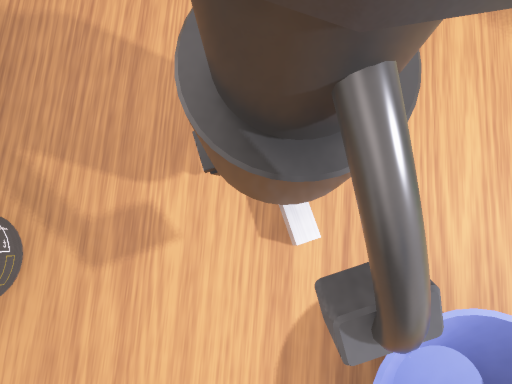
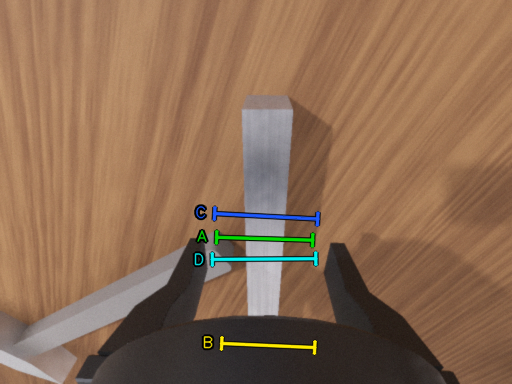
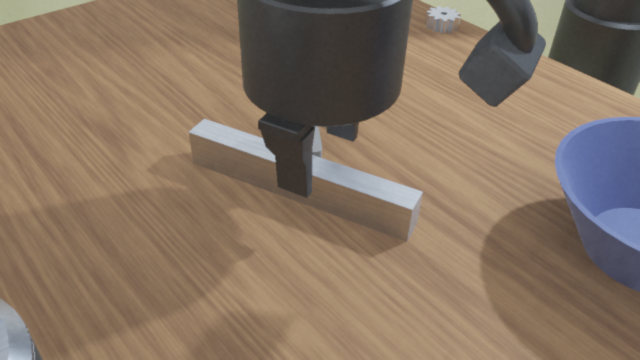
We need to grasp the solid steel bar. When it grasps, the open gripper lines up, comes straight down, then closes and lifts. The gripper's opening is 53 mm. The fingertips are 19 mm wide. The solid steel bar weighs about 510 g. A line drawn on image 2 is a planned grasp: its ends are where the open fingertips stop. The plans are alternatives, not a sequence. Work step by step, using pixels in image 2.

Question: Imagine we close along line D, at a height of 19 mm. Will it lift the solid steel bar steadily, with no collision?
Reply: Open fingertips: [212, 259] and [315, 258]
Way in: clear.
The fingers overlap it by 7 mm from their tips.
Width at the pads: 17 mm
Once gripped, the pads press on it head-on.
Weight: about 510 g
Center of mass: [264, 249], 1 mm horizontally from the middle of where it's gripped
The pads can hold that.
Answer: Yes

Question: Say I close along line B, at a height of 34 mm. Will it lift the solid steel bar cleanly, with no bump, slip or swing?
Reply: Open fingertips: [221, 343] and [314, 347]
Way in: clear.
Between the pads: nothing. They close 9 mm short of it.
Answer: No.

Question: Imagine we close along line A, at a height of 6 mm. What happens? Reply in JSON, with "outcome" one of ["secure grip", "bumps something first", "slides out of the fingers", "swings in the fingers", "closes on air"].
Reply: Open fingertips: [216, 237] and [312, 240]
Way in: a finger hits the hammer at [214, 261].
Answer: {"outcome": "bumps something first"}
